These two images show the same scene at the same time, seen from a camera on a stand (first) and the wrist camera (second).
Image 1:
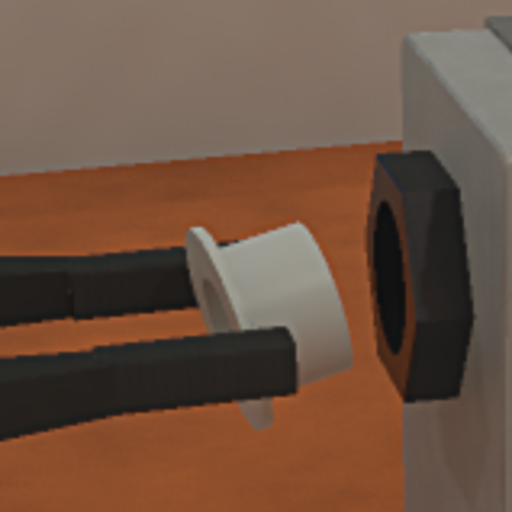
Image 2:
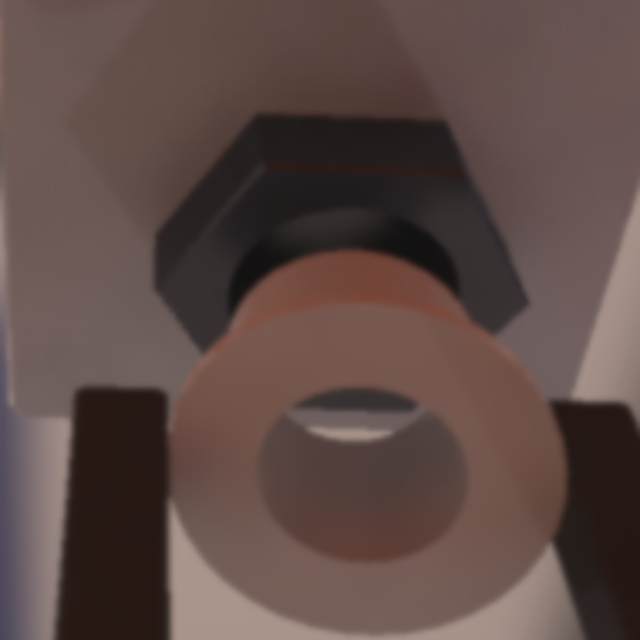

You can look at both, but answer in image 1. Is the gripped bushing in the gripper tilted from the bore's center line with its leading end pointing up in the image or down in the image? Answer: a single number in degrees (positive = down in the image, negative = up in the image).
-14

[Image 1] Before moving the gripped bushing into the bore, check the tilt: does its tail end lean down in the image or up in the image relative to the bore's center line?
Down

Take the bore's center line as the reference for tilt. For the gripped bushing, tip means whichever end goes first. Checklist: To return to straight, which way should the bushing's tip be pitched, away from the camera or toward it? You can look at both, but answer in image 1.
The tip should be pitched 2° toward the camera.
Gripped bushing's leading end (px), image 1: (322, 296)
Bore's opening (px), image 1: (389, 277)
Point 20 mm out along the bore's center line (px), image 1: (285, 285)
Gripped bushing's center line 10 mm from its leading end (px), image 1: (273, 313)
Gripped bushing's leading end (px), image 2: (350, 363)
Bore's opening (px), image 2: (342, 299)
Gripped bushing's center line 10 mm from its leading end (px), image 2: (355, 416)
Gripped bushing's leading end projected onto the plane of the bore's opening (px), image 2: (335, 285)
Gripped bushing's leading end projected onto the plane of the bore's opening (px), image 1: (390, 290)

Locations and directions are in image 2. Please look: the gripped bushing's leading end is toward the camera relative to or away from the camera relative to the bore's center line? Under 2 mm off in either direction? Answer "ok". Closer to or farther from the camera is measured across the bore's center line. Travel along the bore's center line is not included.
Toward

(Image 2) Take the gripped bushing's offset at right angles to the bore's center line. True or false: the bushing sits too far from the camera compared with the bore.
False
